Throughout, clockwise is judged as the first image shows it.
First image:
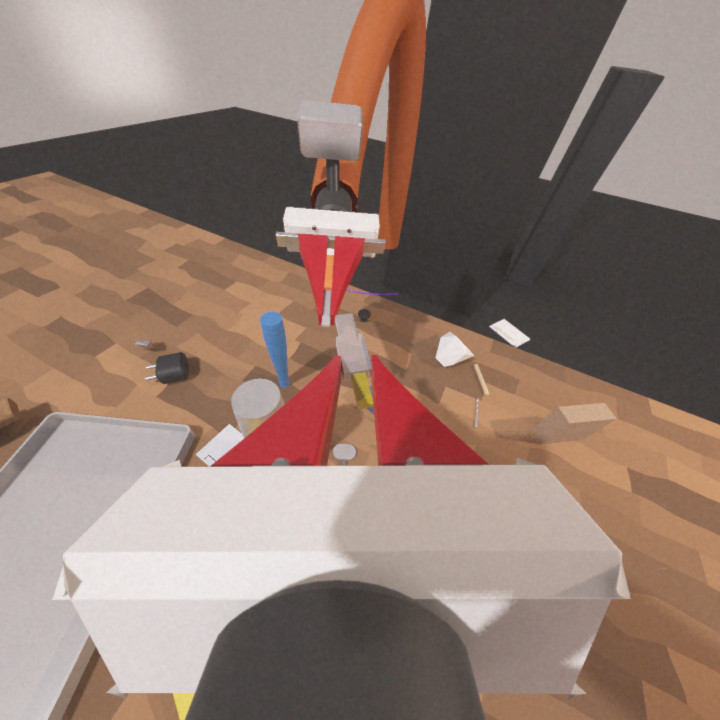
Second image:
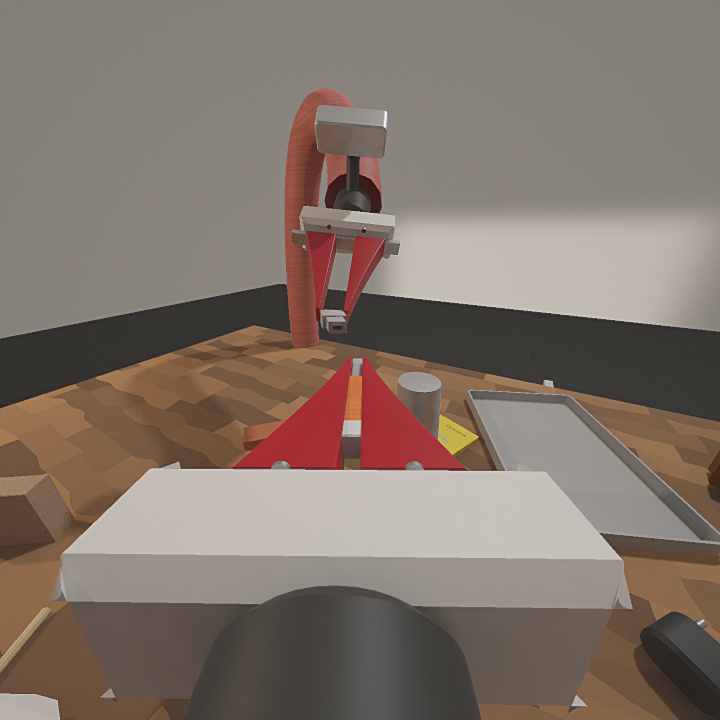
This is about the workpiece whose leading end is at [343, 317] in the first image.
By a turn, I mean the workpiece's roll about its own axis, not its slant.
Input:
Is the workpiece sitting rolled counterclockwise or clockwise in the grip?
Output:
clockwise
